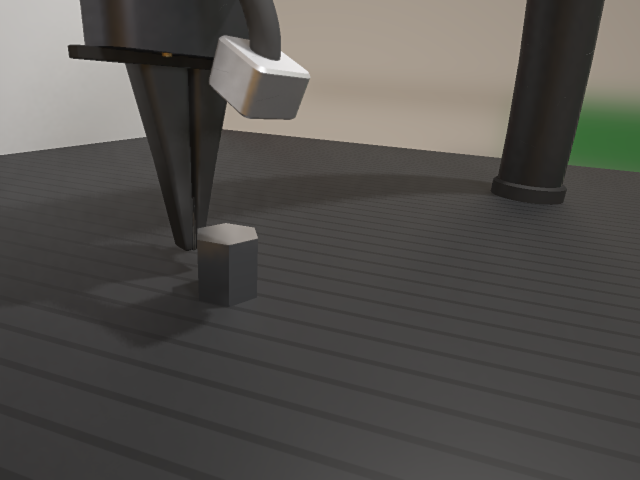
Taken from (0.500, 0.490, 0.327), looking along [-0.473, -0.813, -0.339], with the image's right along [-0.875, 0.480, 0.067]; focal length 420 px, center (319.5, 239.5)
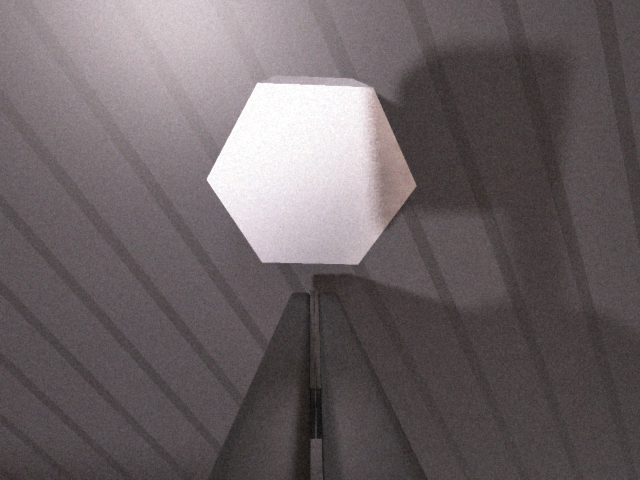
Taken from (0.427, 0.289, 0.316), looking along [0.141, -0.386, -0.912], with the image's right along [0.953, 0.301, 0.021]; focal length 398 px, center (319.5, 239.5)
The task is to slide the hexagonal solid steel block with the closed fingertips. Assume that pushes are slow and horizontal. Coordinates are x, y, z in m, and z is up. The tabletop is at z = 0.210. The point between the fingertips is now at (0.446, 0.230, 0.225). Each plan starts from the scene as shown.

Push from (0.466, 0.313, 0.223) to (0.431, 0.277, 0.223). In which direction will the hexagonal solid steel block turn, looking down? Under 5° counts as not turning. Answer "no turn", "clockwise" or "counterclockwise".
counterclockwise

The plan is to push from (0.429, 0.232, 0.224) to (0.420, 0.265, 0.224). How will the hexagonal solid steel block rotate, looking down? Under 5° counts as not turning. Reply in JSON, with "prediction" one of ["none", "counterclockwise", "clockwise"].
{"prediction": "clockwise"}

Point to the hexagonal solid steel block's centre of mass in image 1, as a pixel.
(227, 263)

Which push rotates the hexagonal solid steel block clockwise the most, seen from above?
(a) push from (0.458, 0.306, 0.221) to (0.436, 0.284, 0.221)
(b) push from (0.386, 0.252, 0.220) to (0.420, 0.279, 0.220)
(b)

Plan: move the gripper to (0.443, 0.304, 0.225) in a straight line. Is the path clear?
No.
